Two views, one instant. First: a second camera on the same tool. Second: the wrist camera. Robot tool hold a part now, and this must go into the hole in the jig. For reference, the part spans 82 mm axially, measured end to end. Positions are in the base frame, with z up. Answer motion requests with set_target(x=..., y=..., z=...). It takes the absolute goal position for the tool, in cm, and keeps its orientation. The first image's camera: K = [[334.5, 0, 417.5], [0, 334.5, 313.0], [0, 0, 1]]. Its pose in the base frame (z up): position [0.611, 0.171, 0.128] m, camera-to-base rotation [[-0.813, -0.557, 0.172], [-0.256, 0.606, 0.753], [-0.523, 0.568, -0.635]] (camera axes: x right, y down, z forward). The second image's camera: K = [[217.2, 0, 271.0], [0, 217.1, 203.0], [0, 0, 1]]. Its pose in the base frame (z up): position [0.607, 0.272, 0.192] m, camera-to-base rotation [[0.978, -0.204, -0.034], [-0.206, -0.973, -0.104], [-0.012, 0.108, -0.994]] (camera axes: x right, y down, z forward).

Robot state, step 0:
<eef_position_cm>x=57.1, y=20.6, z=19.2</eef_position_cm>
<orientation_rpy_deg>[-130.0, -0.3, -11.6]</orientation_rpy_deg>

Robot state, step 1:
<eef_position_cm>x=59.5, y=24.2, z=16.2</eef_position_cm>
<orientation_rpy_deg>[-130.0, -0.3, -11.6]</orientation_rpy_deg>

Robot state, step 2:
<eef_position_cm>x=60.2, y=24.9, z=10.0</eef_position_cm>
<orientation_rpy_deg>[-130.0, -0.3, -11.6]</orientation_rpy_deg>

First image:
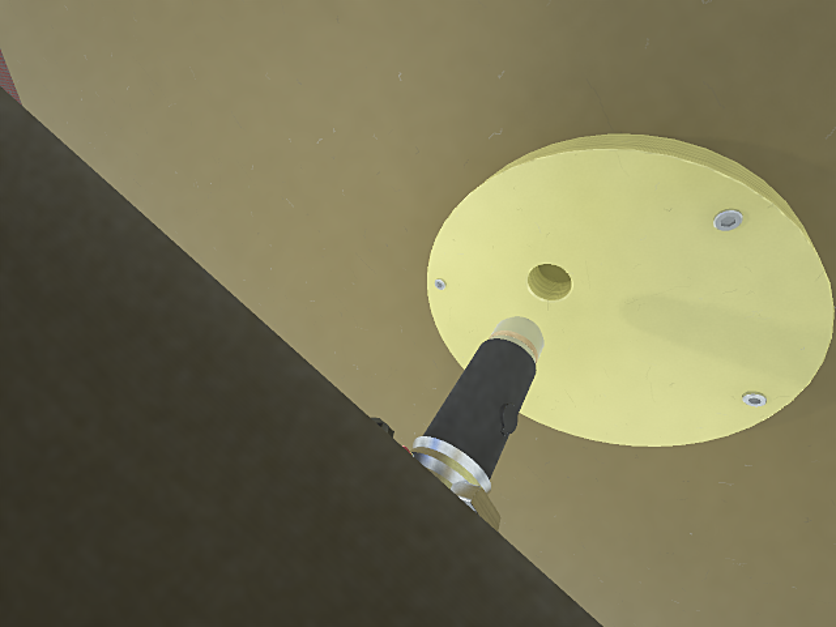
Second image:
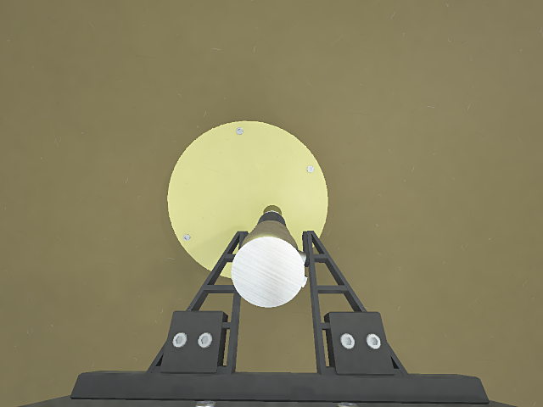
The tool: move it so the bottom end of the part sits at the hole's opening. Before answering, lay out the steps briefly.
Now at x=60.2, y=24.9, z=10.0
Move by x=0.0, y=0.0, z=-3.0
x: 60.2 + 0.0 = 60.2
y: 24.9 + 0.0 = 24.9
z: 10.0 - 3.0 = 7.0
Answer: set_target(x=60.2, y=24.9, z=7.0)

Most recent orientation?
[-130.0, -0.3, -11.6]
